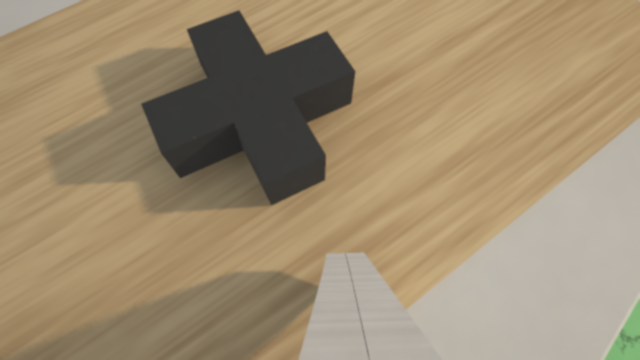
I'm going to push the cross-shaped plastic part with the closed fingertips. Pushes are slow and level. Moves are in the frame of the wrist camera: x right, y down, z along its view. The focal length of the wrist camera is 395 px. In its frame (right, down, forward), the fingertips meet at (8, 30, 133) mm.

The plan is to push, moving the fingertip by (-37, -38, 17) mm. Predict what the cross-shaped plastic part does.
It slides, and turns clockwise by about 20° (seen from above).

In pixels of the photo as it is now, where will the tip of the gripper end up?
(245, 159)

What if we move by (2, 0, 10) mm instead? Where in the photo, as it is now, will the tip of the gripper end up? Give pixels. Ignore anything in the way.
(349, 261)

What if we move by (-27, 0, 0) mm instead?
(263, 268)

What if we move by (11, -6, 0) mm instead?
(376, 250)

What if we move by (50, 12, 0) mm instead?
(494, 302)

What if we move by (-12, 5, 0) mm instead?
(308, 282)
